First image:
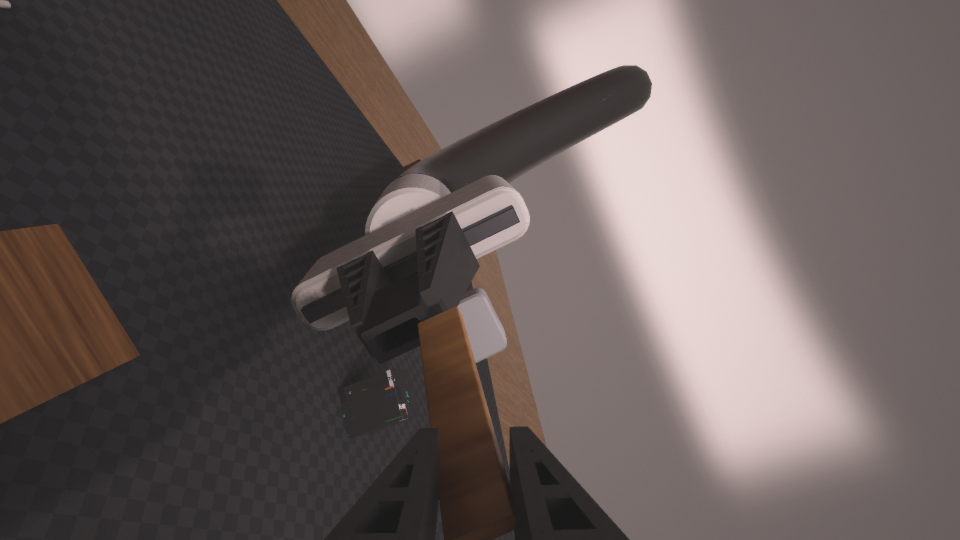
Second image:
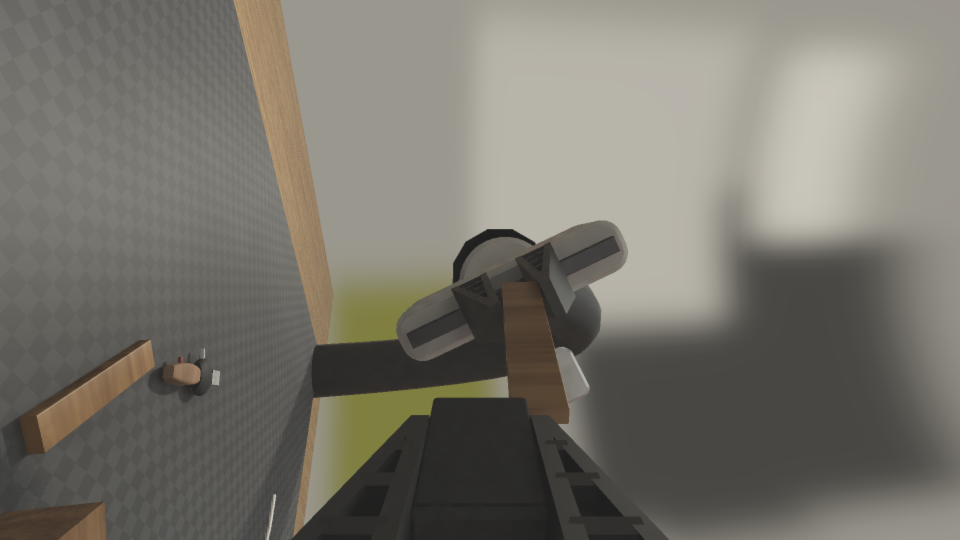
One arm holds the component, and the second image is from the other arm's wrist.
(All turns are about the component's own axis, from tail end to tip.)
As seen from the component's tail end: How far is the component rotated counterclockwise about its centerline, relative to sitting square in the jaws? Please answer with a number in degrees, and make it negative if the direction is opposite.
22
